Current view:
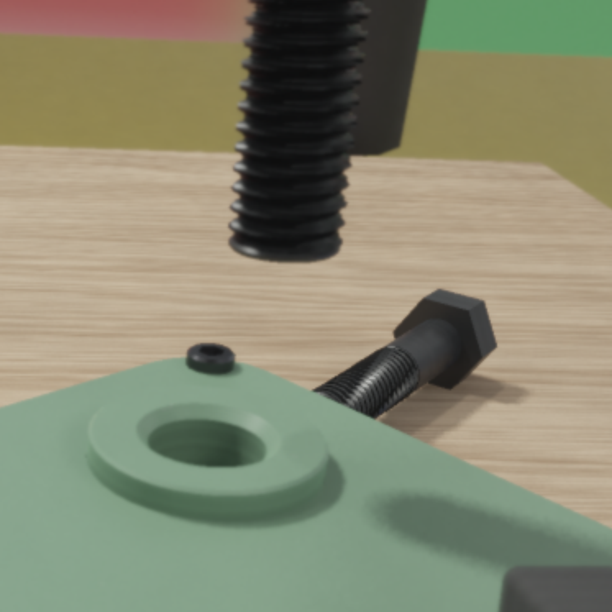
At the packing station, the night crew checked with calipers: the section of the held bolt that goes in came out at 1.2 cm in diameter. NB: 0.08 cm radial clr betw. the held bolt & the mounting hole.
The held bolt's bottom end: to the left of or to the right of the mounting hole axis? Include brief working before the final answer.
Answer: Tip at [283, 248], mounting hole at [208, 433]
Gap along the axis ≈ 21.5 mm
Pushed straight in, it lands at [257, 436]
Its miss has a component of 49.1 px to the right
Scale that way ≈ 8.9 px/mm
Offset = 49.1 / 8.9 = 5.5 mm
Answer: Right

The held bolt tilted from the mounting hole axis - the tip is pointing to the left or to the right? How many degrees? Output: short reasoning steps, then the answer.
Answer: Tip at [283, 248]
20 mm back along its center line: [304, 37]
If it were straight, that would be at [313, 38]
The difference has a component of 8.6 px to the left
At about 10.68 px/mm, that's 8.6 / 10.68 = 0.8 mm
Its upper end leans asin(0.8 / 20) = 2° that way, so its tip points to the right
Answer: Right, 2°

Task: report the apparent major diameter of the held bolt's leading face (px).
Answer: 112 px

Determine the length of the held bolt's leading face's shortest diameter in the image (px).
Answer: 30 px

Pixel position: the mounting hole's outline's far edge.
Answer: [212, 409]

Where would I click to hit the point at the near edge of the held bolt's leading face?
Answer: [282, 264]

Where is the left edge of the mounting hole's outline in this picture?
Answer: [148, 427]

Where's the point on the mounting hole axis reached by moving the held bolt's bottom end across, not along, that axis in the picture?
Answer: [229, 245]
